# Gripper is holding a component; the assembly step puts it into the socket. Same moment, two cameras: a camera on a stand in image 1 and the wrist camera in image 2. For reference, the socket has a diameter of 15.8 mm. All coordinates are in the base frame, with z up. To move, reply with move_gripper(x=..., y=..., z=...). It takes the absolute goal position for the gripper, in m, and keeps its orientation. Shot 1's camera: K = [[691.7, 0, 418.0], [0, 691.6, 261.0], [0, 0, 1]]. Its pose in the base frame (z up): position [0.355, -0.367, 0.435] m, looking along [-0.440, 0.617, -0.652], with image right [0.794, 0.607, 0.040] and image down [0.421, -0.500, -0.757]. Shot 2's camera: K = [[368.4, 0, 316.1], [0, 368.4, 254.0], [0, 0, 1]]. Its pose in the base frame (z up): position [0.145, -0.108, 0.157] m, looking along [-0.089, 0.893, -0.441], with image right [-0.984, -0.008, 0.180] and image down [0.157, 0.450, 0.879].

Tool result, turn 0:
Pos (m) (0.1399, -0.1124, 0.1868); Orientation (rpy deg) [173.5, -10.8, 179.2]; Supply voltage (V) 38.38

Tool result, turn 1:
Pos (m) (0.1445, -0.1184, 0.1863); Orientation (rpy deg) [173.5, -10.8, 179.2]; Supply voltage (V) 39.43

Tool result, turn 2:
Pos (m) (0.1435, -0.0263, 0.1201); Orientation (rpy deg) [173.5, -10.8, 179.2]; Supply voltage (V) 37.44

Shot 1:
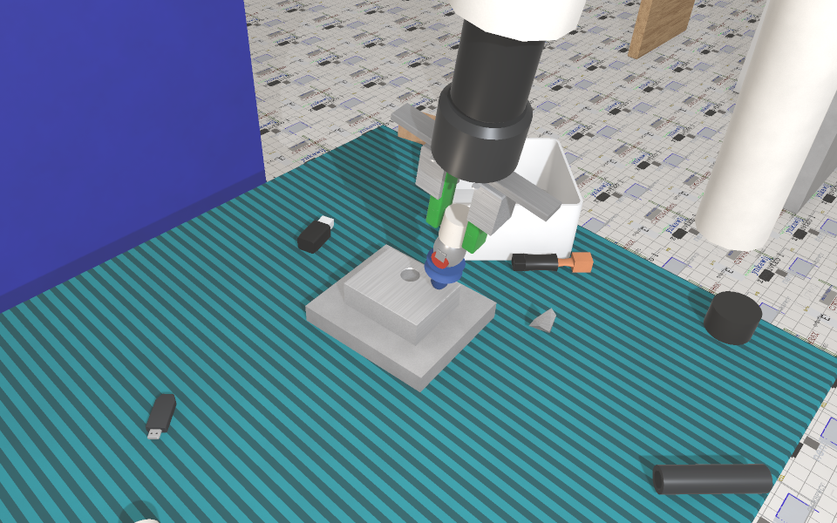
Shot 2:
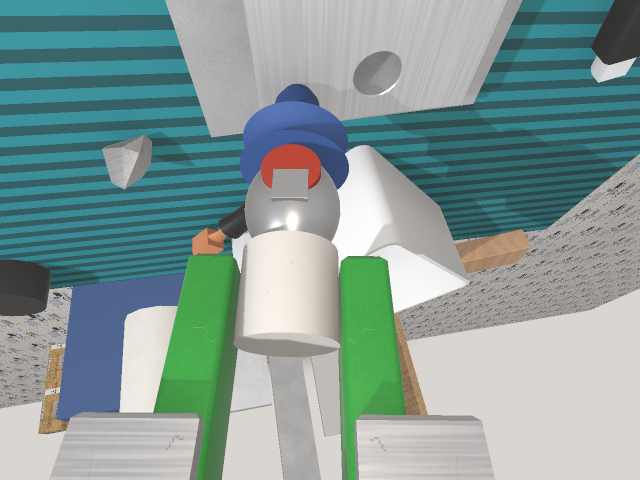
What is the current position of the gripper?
(0.1435, -0.0263, 0.1201)
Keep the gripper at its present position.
move_gripper(x=0.1435, y=-0.0263, z=0.1201)
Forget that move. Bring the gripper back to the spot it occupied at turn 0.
move_gripper(x=0.1399, y=-0.1124, z=0.1868)
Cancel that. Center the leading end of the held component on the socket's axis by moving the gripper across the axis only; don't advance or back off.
move_gripper(x=0.1170, y=-0.0284, z=0.1201)
